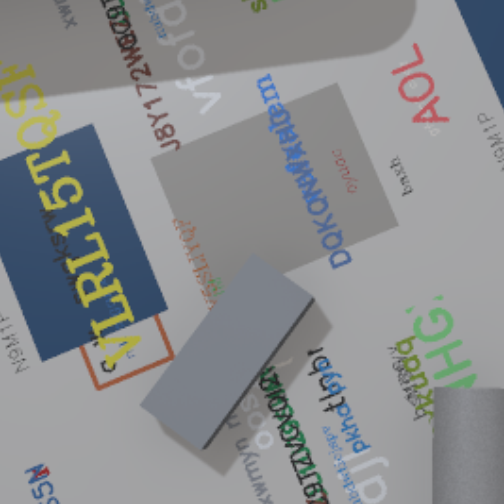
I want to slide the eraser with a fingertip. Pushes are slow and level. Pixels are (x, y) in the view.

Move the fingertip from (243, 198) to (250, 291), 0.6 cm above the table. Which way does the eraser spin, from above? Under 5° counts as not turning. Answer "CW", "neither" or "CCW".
CW
